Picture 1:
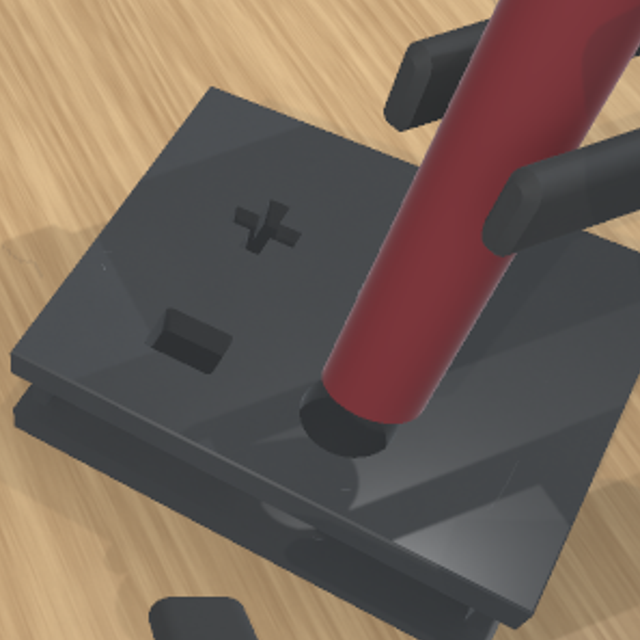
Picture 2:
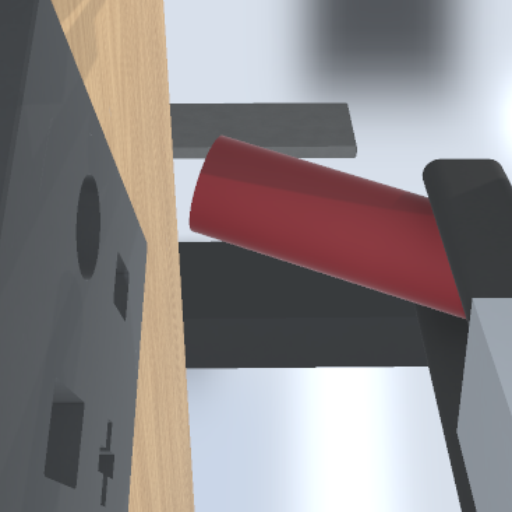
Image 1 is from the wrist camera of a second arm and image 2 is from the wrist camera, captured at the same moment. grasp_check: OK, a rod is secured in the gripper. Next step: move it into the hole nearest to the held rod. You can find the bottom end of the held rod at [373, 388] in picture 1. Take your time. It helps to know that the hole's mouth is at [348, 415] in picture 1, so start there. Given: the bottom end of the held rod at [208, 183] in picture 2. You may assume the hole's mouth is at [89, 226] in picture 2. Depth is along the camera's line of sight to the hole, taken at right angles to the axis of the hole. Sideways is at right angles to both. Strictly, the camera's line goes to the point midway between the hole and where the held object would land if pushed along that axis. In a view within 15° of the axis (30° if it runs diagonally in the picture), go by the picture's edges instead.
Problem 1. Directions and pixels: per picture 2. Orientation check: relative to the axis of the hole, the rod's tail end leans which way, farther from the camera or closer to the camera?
closer
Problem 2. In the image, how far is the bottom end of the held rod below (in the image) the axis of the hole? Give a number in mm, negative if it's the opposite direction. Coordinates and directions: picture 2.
-6
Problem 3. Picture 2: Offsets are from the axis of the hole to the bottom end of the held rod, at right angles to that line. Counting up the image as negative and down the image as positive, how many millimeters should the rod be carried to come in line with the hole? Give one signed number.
+6 mm
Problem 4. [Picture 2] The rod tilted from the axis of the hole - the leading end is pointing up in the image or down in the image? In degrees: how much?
up, 17 degrees
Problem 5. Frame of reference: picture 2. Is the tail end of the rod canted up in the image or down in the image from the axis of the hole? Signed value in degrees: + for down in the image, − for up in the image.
+17
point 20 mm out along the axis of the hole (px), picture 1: [385, 342]
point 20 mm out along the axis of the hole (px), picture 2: [225, 226]
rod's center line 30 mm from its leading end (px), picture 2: [404, 244]
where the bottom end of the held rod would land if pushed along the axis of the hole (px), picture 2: [91, 184]
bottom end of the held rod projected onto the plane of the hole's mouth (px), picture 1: [341, 448]
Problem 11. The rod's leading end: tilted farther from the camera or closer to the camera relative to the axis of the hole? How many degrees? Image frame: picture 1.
closer, 19 degrees
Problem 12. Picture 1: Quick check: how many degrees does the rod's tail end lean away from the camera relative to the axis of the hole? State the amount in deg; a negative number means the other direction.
+19
